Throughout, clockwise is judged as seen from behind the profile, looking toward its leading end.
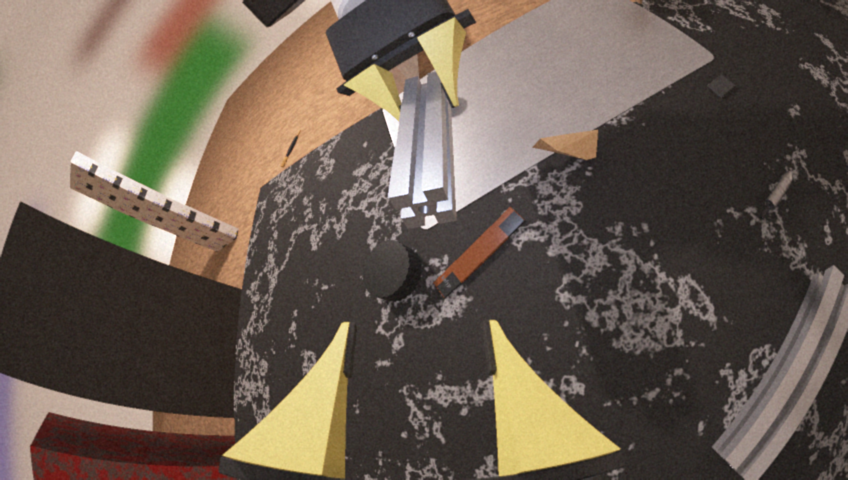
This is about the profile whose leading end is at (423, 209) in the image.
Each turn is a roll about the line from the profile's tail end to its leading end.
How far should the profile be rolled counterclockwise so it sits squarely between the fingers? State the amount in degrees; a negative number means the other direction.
-14
